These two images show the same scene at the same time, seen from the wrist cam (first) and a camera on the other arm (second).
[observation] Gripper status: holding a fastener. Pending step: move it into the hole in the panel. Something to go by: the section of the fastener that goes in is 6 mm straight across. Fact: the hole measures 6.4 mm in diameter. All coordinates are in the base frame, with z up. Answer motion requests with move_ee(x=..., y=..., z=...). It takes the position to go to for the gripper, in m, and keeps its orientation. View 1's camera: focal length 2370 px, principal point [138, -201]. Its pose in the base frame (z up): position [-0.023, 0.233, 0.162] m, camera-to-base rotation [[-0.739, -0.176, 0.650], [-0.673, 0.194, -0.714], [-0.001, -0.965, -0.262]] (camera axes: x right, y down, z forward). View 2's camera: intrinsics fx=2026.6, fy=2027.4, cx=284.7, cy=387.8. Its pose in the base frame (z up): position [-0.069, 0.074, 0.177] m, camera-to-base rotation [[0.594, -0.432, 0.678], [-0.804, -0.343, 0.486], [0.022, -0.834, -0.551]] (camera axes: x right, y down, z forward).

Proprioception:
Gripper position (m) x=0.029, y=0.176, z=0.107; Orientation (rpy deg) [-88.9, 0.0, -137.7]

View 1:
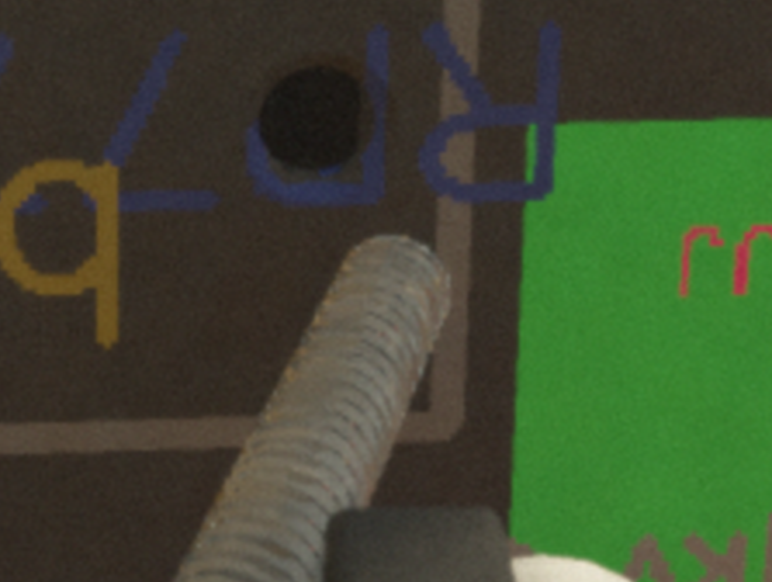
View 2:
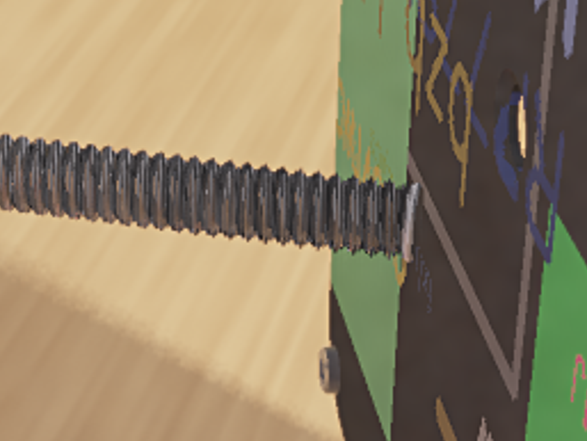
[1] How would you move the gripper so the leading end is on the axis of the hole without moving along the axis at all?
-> move_ee(x=0.031, y=0.178, z=0.113)
